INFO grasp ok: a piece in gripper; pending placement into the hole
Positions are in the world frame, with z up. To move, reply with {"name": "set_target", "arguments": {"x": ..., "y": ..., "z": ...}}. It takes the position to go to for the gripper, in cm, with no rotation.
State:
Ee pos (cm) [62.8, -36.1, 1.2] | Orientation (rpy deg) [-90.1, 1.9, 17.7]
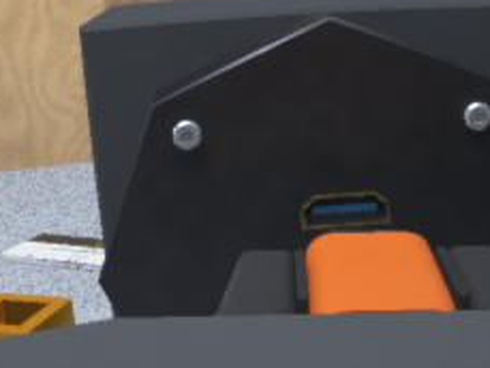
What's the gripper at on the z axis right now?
1.2 cm
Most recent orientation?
[-90.1, 1.9, 17.7]
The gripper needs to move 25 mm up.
{"name": "set_target", "arguments": {"x": 62.8, "y": -36.1, "z": 3.7}}
